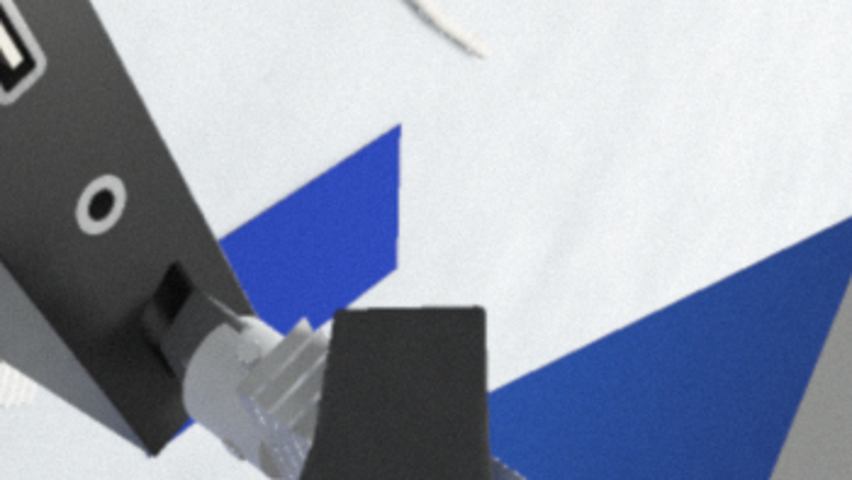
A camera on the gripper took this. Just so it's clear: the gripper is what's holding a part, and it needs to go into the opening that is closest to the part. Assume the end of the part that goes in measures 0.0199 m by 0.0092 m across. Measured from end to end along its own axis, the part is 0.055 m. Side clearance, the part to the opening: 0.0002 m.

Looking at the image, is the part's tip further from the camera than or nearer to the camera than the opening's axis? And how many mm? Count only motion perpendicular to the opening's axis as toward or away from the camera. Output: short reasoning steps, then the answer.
Tip at (194,345), opening at (179,328)
Gap along the axis ≈ 2.4 mm
Pushed straight in, it lands at (182,339)
Its miss has a component of 8.3 px further from the camera
Scale that way ≈ 4.21 px/mm
Offset = 8.3 / 4.21 = 2.0 mm
Answer: 2.0 mm further
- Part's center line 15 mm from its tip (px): (268,401)
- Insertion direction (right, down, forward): [-0.81, -0.40, 0.43]
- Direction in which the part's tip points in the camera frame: [-0.76, -0.50, 0.41]
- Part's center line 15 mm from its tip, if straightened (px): (273,391)
